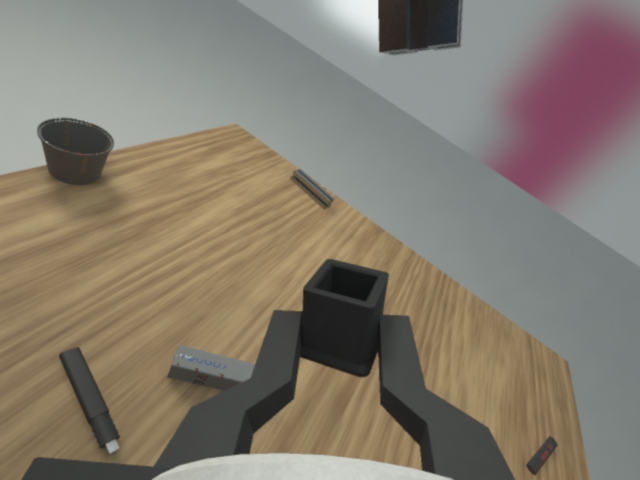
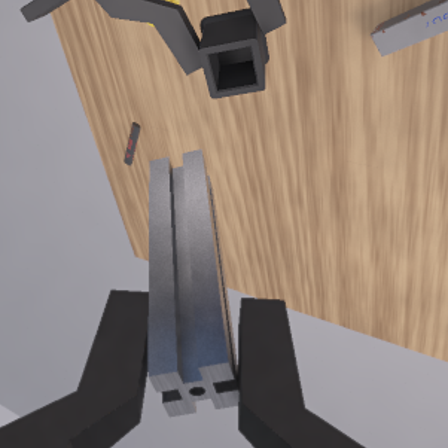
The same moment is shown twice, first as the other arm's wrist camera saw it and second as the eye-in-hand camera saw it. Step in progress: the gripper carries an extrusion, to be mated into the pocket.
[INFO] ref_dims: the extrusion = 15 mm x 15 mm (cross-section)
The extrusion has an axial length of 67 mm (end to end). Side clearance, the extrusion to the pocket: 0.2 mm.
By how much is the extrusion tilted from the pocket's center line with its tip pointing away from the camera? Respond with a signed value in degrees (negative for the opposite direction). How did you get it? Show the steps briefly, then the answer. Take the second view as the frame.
If it were straight, the extrusion would be seen about 40° from end-on
It's seen about 37° from end-on
Its tail end leans 40 - 37 = 3° towards the camera, so its tip points away from the camera
=> 3
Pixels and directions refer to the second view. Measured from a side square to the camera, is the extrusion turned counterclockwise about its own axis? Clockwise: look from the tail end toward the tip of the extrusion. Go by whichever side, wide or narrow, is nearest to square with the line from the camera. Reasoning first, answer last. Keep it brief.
Across its tip, its midline runs from (156, 181) to (207, 169)
Square to the camera, that would run from (155, 177) to (208, 173)
So it's rolled about 11° counterclockwise
=> Yes
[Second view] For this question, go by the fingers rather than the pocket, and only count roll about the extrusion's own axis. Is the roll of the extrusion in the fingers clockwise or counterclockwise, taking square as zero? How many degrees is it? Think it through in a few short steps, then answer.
Across its tip, its midline runs from (156, 181) to (207, 169)
Square in the fingers, that would run from (155, 176) to (208, 174)
So it's rolled about 14° counterclockwise
=> Counterclockwise, 14°
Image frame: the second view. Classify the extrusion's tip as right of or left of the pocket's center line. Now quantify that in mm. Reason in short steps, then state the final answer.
Tip at (182, 175), pocket at (232, 70)
Gap along the axis ≈ 63.1 mm
Pushed straight in, it lands at (200, 67)
Its miss has a component of 32.8 px left
Scale that way ≈ 2.71 px/mm
Offset = 32.8 / 2.71 = 12.1 mm
=> Left, 12.1 mm
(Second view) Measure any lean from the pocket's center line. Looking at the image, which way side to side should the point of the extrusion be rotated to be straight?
Right
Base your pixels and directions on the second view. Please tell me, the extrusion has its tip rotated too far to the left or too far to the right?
Too far to the left.
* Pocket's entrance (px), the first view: (348, 280)
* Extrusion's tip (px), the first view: (421, 49)
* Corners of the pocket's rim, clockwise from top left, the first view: (332, 263), (378, 275), (365, 300), (315, 286)
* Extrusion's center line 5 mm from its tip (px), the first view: (422, 23)
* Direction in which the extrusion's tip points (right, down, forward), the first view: [0.08, 0.92, 0.38]
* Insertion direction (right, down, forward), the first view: [-0.06, 0.90, 0.43]
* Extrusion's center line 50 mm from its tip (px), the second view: (192, 317)
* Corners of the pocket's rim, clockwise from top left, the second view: (207, 55), (249, 47), (257, 84), (216, 91)
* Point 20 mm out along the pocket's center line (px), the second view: (230, 98)
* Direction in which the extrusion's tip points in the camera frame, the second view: [-0.03, -0.63, 0.78]
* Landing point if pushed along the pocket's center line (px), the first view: (383, 295)
